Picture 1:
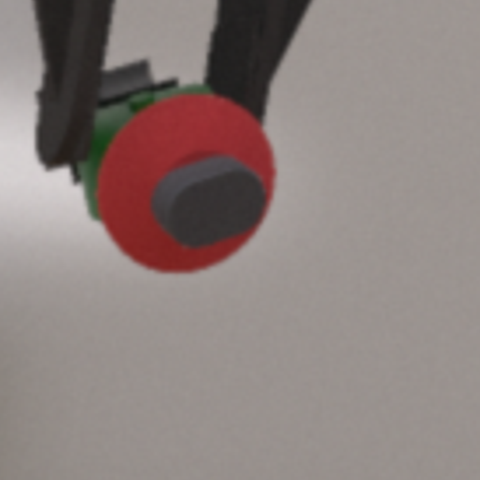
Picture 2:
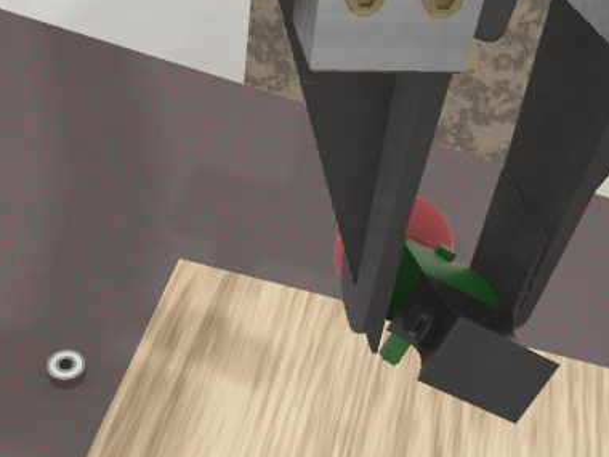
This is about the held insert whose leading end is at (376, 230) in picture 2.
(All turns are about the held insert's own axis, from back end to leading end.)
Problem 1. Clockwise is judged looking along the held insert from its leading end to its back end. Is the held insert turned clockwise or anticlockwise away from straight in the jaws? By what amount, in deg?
anticlockwise, 26°
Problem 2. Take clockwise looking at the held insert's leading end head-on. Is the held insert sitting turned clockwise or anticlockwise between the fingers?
anticlockwise
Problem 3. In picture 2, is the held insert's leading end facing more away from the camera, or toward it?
away
